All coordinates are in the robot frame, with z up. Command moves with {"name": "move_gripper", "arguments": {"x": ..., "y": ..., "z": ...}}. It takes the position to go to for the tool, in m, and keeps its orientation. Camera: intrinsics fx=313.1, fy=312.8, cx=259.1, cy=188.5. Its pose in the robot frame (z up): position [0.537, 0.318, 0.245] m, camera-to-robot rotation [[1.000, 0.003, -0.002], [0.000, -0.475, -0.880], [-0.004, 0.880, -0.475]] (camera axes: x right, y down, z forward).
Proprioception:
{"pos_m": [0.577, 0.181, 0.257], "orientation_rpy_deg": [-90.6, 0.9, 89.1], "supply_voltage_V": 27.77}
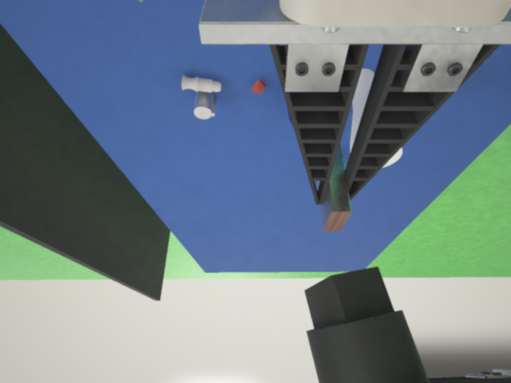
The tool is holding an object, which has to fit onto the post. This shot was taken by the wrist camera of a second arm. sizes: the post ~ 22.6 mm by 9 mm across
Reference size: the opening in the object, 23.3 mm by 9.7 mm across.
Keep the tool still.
{"name": "move_gripper", "arguments": {"x": 0.577, "y": 0.181, "z": 0.257}}
